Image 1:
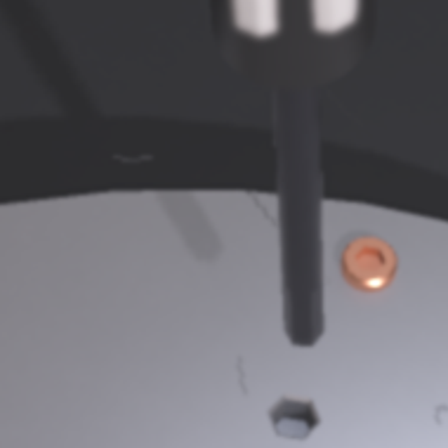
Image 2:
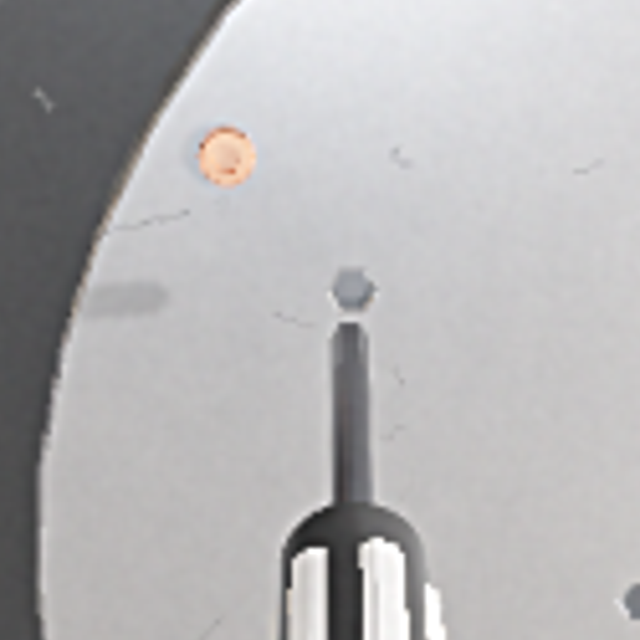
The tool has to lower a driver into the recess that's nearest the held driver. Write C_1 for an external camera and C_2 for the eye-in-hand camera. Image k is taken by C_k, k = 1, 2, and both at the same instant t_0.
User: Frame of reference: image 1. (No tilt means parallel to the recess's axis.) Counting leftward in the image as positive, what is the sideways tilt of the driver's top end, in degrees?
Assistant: 4.9°

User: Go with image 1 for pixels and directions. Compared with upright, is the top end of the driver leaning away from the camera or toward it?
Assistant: toward

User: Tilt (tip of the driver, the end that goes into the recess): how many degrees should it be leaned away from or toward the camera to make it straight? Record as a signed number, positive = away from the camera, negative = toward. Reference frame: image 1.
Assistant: -2.0°
